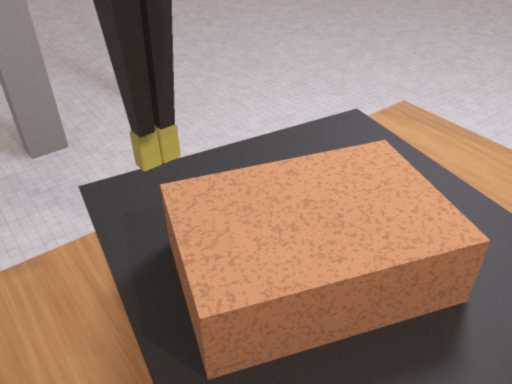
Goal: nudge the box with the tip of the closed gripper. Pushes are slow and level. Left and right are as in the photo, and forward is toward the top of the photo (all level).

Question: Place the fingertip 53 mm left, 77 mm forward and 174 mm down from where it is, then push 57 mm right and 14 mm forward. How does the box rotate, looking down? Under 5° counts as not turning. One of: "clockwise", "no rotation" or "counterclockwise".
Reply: no rotation
